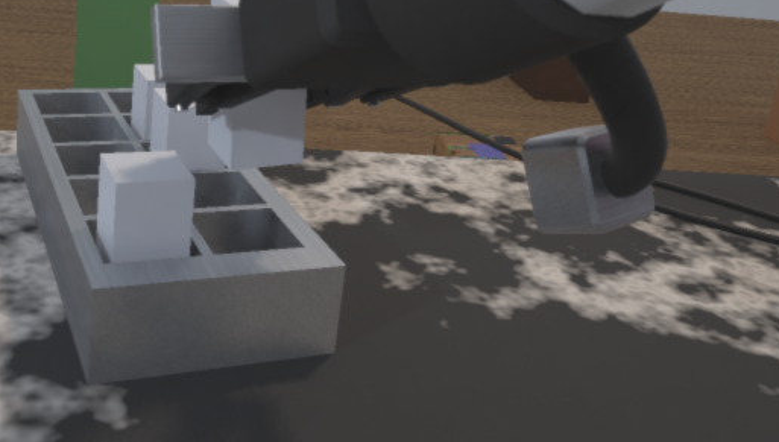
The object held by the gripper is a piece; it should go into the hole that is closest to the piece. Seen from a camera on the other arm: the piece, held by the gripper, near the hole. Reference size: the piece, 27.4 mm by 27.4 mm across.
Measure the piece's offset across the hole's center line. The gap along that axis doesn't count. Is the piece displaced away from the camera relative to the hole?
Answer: Yes
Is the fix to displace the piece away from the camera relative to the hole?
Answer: No
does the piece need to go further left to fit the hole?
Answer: yes
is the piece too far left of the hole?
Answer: no
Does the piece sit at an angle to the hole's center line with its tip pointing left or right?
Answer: Right
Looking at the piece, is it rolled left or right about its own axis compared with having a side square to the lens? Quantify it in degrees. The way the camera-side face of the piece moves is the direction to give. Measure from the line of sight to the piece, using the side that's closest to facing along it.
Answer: 20.7° right
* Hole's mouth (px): [244, 229]
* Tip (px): [254, 152]
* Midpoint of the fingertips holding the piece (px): [246, 96]
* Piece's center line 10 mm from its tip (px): [255, 127]
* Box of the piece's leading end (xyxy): [207, 136, 302, 170]
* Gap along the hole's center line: 29 mm
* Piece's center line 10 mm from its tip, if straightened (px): [256, 127]
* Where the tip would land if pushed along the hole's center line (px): [247, 225]
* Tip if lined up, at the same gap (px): [251, 156]
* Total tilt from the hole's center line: 3.5°
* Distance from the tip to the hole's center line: 4 mm
